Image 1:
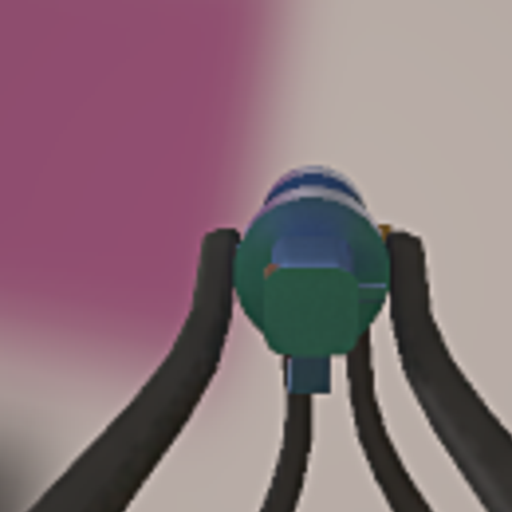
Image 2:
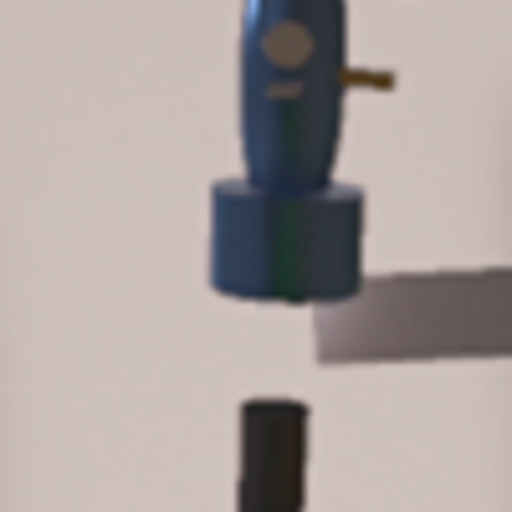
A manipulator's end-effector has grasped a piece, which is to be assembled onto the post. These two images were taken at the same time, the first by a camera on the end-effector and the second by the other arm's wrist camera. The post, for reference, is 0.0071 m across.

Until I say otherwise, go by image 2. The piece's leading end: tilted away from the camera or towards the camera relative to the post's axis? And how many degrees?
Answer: 0.1° towards
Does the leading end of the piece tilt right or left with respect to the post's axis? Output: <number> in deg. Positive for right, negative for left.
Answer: 0.2
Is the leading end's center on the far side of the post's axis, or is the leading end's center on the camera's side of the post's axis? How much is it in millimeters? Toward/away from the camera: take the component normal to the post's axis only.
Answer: 22.2 mm to the far side
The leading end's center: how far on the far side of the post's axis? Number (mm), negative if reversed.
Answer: 22.2
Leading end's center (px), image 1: (314, 217)
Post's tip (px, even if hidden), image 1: (322, 338)
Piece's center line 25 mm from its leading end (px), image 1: (313, 244)
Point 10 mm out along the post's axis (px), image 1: (323, 354)
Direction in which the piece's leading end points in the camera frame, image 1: [0.02, -0.20, 0.98]
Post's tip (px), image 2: (275, 406)
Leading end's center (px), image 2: (284, 289)
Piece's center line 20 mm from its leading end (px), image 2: (291, 111)
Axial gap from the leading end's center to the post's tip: 7.0 mm
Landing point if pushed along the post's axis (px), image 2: (281, 349)
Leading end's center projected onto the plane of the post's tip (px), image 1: (314, 211)
